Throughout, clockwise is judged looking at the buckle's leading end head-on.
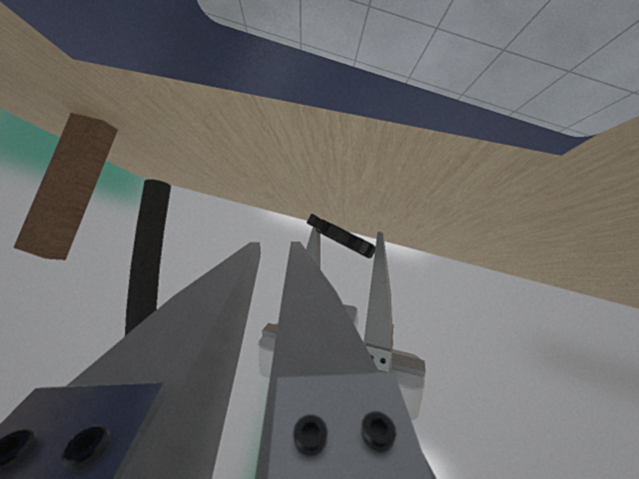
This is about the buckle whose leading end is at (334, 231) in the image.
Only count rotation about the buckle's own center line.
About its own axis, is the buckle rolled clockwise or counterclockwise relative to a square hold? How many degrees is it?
19° clockwise
